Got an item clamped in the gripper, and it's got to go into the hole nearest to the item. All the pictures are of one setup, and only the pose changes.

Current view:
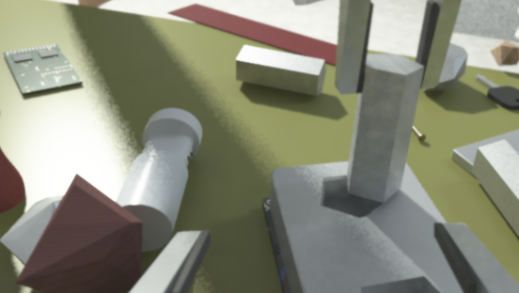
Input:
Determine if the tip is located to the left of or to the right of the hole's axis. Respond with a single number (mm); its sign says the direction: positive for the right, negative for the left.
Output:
+7
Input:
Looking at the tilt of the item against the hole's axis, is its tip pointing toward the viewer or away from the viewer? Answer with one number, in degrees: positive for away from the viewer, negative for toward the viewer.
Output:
-5
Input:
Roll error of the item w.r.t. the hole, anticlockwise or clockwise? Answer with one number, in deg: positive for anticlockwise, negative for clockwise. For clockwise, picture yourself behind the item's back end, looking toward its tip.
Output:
+2
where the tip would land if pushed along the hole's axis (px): [371, 187]
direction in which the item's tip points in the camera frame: [-0.11, 0.91, 0.39]

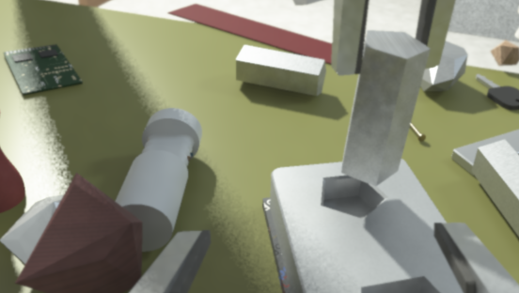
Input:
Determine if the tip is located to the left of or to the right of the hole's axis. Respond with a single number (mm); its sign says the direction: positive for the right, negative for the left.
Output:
+4
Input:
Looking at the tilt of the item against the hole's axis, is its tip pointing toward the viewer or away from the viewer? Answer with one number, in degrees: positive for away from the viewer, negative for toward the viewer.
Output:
+1
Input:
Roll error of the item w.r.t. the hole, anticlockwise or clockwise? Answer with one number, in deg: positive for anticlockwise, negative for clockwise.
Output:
-4
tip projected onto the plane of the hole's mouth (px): [363, 190]
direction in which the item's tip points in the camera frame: [-0.15, 0.85, 0.50]

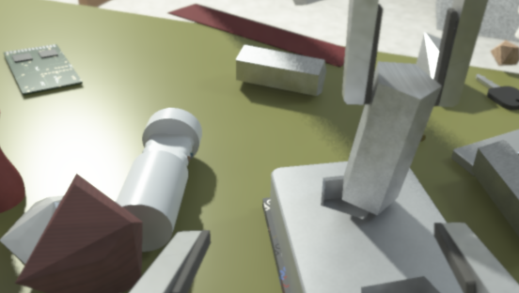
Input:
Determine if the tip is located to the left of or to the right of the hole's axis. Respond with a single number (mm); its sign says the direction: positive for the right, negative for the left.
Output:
+6
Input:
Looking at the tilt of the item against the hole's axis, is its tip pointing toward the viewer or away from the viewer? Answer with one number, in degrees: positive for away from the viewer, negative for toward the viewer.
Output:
+4
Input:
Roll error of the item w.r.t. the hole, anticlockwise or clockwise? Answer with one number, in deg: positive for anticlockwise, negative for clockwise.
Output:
-1
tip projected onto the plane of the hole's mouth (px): [366, 199]
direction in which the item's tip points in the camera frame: [-0.22, 0.82, 0.54]

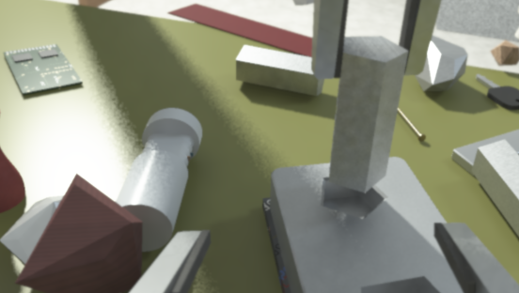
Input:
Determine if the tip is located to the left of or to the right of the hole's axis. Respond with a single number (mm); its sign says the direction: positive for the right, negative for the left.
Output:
0
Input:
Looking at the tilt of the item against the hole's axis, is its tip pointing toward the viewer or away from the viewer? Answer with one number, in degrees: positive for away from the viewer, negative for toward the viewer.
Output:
0
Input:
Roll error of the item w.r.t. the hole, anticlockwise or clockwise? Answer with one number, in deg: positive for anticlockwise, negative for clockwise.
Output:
0
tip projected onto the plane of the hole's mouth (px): [351, 193]
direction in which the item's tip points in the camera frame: [-0.10, 0.87, 0.47]

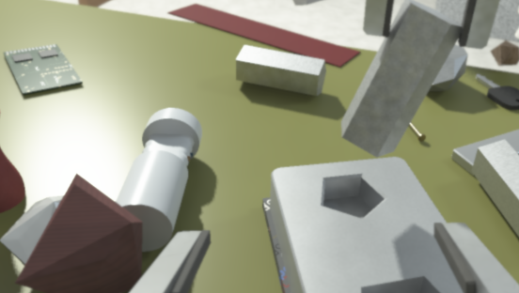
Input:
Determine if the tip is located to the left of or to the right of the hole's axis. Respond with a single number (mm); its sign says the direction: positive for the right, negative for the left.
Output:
+2
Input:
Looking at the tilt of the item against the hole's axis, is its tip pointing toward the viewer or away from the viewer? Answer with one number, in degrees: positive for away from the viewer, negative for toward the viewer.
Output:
-10
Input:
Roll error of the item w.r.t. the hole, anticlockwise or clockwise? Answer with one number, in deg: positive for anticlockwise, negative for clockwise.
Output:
0
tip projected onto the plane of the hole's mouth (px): [357, 192]
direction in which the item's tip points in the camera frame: [-0.43, 0.85, 0.32]

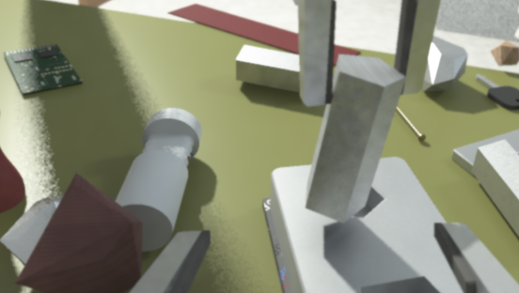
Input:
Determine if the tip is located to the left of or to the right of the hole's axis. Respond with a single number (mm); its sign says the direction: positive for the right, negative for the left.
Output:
-7
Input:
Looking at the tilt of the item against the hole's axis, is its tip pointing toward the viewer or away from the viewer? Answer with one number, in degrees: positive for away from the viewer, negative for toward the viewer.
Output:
-3
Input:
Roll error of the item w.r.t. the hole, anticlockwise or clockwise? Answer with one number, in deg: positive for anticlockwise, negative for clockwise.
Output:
+2
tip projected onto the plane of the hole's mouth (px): [330, 218]
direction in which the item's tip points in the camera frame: [-0.23, 0.87, 0.43]

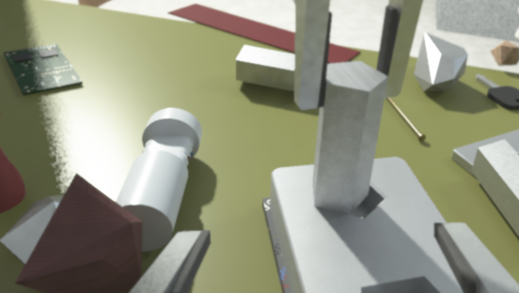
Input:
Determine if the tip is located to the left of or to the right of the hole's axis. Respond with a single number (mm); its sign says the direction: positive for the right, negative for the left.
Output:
-5
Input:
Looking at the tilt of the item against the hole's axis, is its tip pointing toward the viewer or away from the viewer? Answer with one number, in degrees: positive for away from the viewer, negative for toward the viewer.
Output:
+1
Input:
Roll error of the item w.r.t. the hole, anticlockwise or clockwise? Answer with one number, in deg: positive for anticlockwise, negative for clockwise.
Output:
+7
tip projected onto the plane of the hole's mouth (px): [337, 194]
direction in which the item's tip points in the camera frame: [-0.10, 0.87, 0.48]

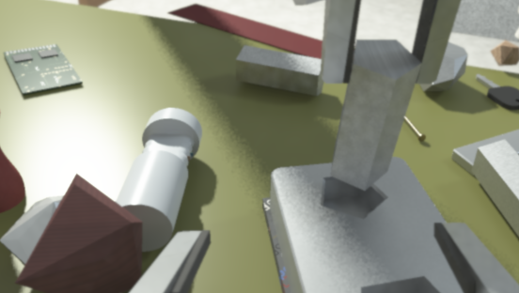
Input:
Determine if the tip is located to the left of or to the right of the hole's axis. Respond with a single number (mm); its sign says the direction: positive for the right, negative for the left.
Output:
+1
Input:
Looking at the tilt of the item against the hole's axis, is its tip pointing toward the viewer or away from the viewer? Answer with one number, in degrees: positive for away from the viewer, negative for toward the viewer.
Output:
+11
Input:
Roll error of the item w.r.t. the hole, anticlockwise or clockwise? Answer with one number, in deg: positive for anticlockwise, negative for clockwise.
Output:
-3
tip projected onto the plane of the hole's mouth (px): [353, 190]
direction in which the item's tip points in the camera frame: [-0.15, 0.76, 0.63]
